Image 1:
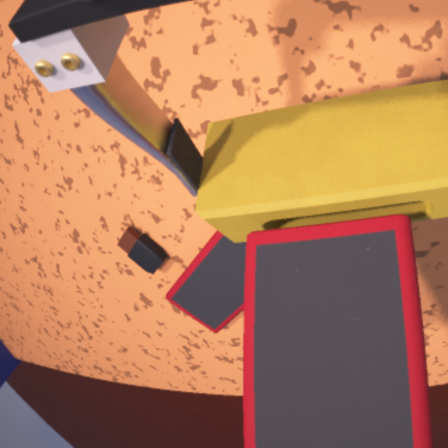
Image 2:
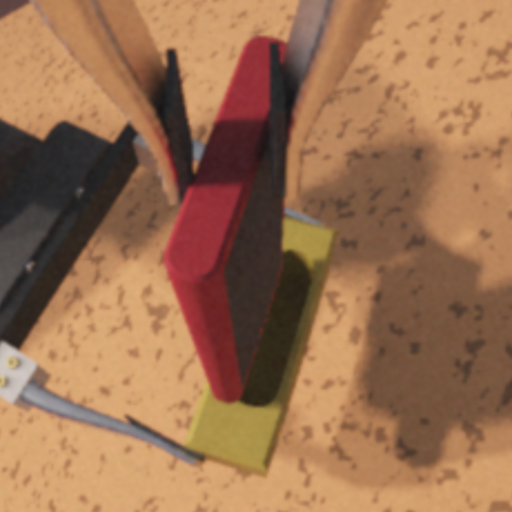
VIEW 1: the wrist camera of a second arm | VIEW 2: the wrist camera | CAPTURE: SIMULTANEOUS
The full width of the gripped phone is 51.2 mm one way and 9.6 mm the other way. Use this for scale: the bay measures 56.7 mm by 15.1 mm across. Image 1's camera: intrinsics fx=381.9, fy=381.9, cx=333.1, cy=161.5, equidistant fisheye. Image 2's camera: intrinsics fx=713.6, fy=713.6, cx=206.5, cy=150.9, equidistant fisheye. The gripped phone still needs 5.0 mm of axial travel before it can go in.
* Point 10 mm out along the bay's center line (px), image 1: [348, 249]
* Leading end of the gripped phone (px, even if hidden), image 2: [247, 329]
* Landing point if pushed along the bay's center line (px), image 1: [325, 213]
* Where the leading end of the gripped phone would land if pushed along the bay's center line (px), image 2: [248, 333]
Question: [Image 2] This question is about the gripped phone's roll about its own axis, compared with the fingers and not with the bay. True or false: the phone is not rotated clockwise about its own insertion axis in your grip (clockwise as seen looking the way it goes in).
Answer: False
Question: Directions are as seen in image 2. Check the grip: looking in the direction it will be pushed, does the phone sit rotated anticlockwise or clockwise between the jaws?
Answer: It sits rotated clockwise between the jaws.
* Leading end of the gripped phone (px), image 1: [326, 228]
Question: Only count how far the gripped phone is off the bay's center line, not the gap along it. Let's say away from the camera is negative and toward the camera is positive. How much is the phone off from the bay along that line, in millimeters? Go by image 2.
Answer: +2.5 mm
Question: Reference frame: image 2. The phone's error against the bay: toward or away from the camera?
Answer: Toward
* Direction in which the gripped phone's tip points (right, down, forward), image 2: [0.07, 0.50, 0.87]
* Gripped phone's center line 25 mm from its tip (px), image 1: [329, 309]
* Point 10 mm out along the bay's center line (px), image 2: [275, 317]
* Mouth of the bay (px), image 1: [346, 220]
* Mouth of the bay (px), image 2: [275, 326]
